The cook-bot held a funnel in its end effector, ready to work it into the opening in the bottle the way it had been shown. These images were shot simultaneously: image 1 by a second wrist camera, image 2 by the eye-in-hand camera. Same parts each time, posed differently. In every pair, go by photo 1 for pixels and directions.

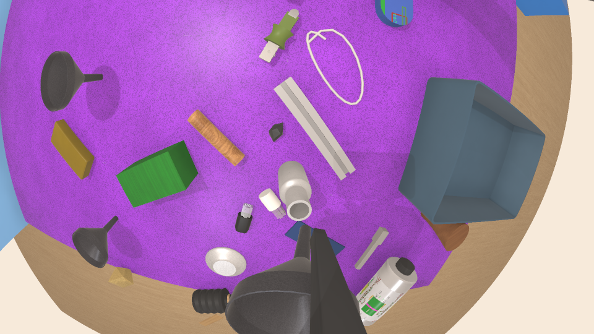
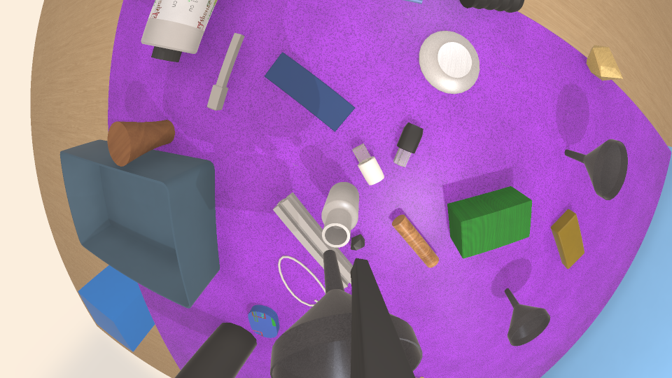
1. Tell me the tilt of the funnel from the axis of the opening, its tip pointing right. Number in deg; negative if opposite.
+11
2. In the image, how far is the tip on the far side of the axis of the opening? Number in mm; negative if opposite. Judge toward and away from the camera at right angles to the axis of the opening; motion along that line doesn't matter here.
+1
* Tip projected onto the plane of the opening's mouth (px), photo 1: (301,210)

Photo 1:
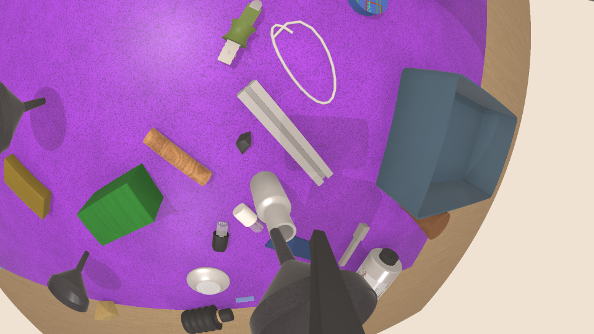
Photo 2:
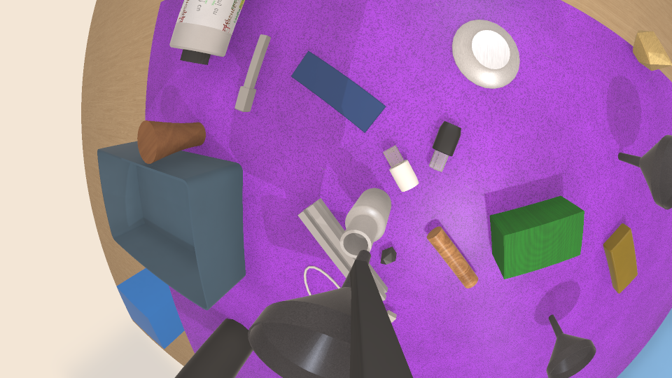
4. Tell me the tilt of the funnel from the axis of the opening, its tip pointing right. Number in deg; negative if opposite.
-2
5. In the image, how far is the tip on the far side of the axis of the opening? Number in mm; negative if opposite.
-6
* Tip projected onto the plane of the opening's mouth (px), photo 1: (274,229)

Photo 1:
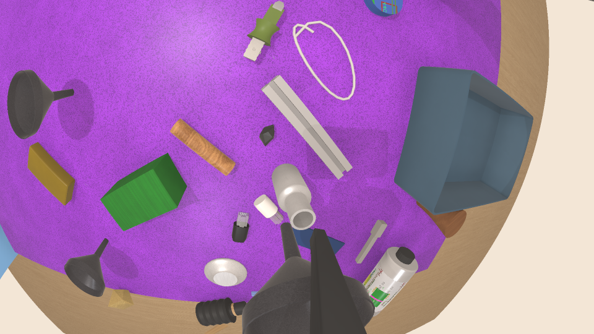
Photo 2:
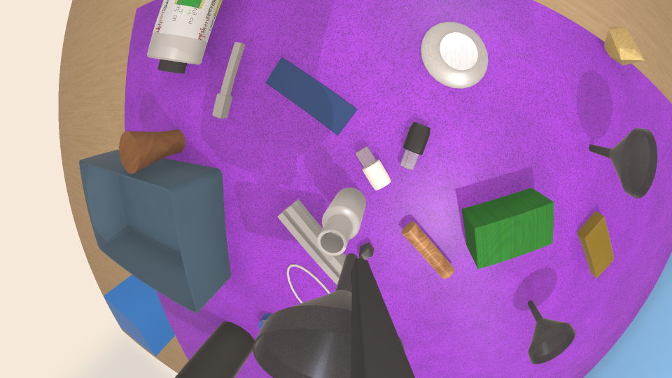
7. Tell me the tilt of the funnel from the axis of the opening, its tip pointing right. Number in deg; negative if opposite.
+2
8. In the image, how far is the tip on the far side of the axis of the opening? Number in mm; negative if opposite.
-8
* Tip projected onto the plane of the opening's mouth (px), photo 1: (283,218)

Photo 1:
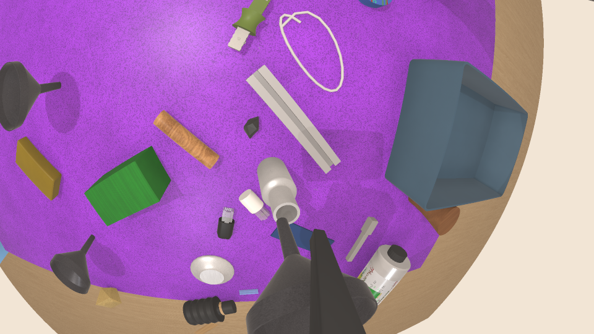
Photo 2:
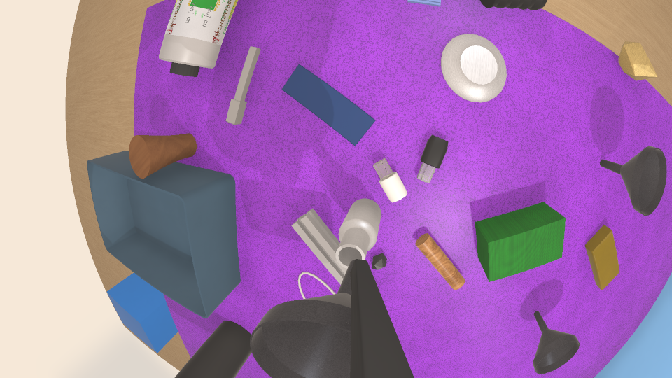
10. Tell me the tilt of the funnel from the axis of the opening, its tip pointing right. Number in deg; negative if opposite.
+1
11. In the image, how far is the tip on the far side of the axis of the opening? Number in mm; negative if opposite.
-1
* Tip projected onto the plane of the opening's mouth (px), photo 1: (279,214)
